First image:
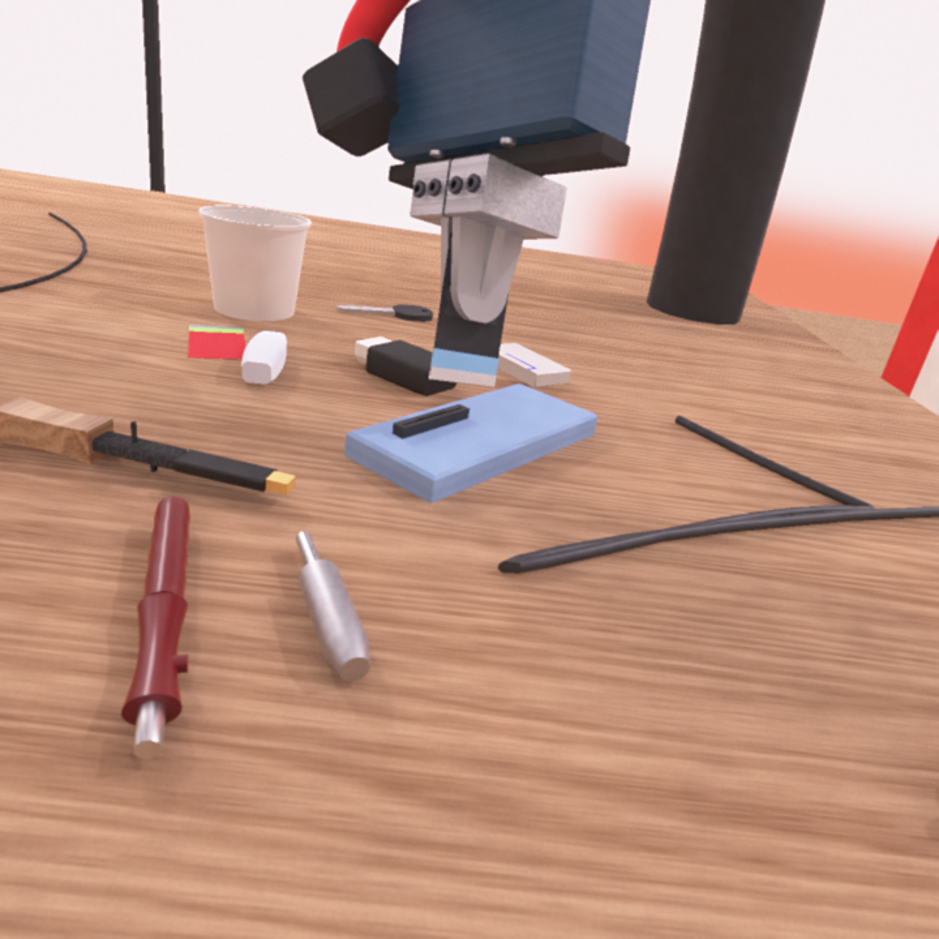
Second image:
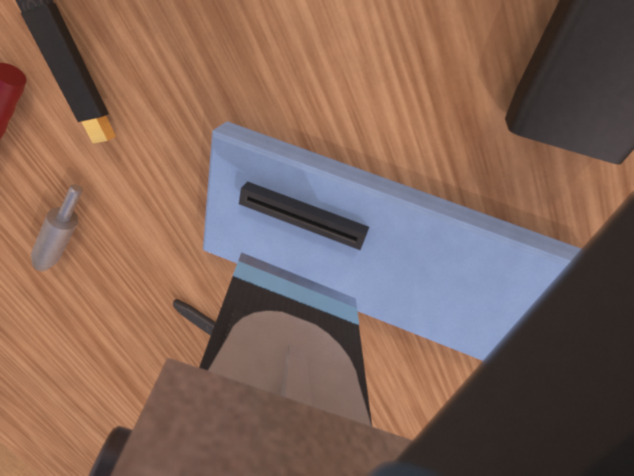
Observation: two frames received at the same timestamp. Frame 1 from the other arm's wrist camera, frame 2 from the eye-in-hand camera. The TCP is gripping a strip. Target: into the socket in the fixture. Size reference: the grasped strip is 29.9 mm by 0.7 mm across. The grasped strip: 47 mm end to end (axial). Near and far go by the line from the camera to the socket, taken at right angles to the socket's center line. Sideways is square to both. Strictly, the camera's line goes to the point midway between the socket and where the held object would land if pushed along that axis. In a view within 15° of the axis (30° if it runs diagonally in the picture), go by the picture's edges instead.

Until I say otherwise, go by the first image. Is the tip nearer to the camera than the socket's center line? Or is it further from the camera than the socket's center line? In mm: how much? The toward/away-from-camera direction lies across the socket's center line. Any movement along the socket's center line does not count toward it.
further, 0.4 mm

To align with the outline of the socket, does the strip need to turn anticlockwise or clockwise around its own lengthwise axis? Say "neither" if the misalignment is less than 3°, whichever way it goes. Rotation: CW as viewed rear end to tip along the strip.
anticlockwise

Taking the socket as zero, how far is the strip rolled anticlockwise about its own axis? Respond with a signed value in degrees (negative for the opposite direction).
-10

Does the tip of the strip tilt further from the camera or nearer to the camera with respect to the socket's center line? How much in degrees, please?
nearer, 17°

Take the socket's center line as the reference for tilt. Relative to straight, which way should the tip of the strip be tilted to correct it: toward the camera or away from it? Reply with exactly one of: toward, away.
away

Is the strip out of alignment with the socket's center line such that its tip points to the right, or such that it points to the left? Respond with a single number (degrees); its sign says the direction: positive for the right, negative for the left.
0

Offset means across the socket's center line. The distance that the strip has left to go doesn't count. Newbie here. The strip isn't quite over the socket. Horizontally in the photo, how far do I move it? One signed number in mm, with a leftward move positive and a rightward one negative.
+8.7 mm

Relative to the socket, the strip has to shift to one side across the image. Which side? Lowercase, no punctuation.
left

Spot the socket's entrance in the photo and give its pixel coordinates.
(433, 415)

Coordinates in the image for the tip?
(463, 382)

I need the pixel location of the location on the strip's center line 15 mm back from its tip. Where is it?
(469, 339)

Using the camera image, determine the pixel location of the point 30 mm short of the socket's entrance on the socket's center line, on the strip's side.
(444, 332)

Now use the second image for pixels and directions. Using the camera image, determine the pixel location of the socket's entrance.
(300, 219)

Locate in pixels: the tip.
(299, 277)

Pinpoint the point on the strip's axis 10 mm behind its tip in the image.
(297, 301)

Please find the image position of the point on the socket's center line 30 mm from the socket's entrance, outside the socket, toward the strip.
(252, 294)

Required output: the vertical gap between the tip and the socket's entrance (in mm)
13.3 mm

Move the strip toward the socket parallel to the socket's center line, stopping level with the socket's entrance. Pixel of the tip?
(315, 246)

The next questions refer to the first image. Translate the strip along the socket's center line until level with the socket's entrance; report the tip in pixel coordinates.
(457, 418)

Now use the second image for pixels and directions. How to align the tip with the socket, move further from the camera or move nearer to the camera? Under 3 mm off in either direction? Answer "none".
nearer

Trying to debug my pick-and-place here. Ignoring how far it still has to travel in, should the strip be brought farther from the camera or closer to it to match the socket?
Closer

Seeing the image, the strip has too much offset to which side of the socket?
The right
